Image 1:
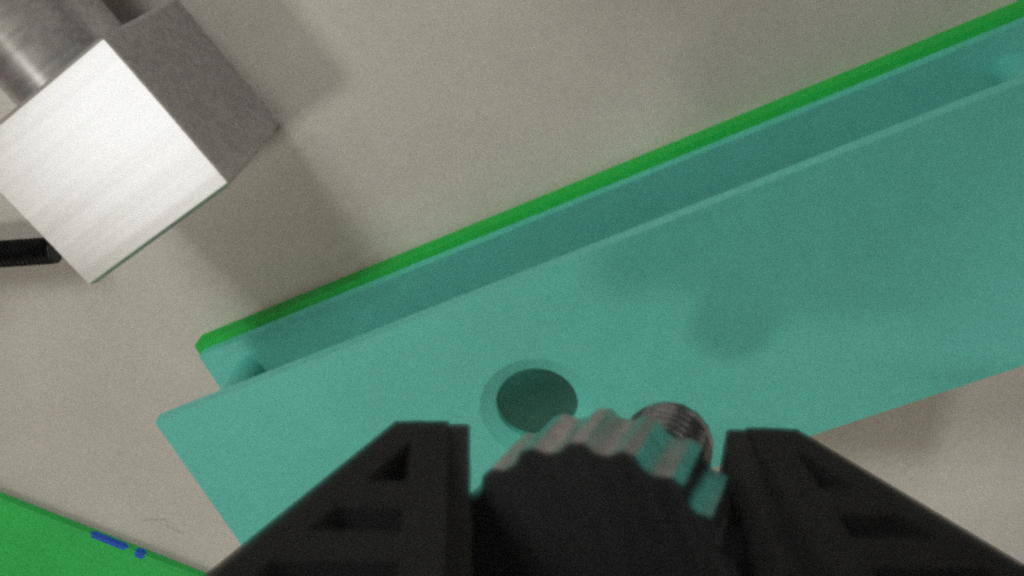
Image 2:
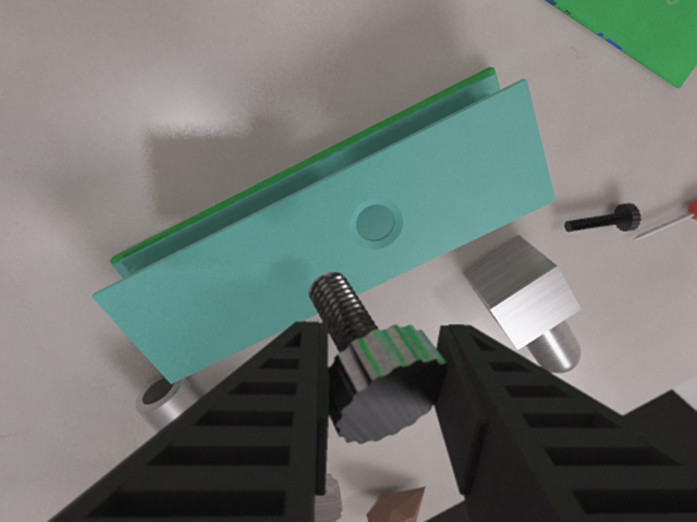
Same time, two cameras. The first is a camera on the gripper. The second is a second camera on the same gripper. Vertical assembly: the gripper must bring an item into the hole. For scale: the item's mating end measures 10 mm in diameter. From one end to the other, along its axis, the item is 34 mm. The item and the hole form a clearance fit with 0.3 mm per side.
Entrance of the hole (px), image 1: [536, 408]
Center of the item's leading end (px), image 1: [669, 443]
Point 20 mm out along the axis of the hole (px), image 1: [528, 506]
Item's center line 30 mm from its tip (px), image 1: [599, 566]
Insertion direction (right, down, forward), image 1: [0.06, -0.44, 0.90]
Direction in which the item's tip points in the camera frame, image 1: [0.33, -0.20, 0.92]
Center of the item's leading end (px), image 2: [327, 286]
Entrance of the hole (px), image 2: [376, 224]
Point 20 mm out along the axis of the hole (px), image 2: [394, 257]
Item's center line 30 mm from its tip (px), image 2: [387, 388]
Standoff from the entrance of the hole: 18 mm
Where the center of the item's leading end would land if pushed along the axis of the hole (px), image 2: [320, 253]
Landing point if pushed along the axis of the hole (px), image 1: [659, 360]
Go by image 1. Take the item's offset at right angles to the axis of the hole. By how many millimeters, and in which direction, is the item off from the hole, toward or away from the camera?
7 mm toward the camera
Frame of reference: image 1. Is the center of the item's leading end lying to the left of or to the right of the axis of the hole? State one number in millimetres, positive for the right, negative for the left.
16
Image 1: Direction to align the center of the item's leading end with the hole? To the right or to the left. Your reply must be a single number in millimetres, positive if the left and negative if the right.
16
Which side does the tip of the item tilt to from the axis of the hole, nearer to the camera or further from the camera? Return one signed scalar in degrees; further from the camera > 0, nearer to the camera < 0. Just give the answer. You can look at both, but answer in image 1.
14
